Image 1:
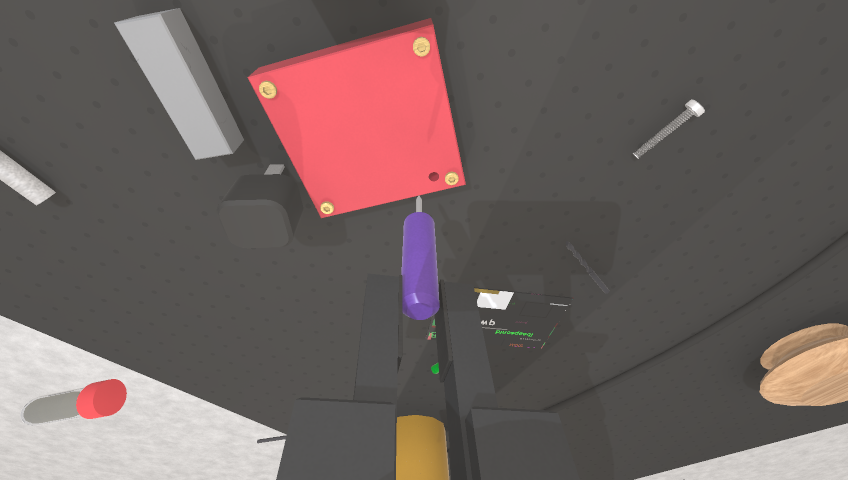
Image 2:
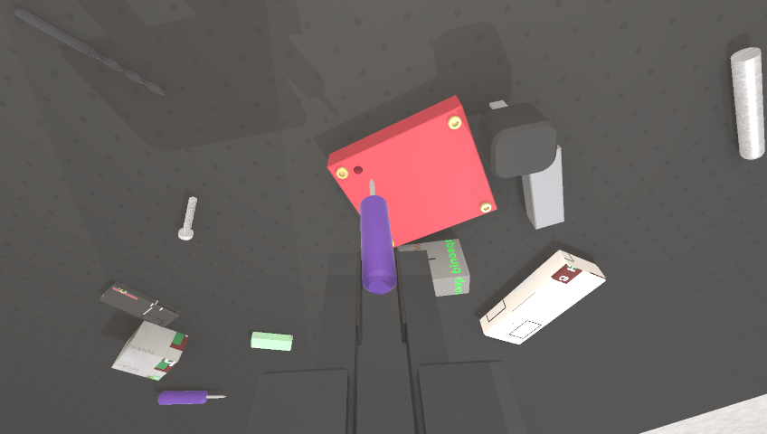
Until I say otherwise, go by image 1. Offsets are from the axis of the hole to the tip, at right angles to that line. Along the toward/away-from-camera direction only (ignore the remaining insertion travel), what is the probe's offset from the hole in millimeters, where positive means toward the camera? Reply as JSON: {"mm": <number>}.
{"mm": -1}
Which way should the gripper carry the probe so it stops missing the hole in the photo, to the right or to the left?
It should carry it to the right.
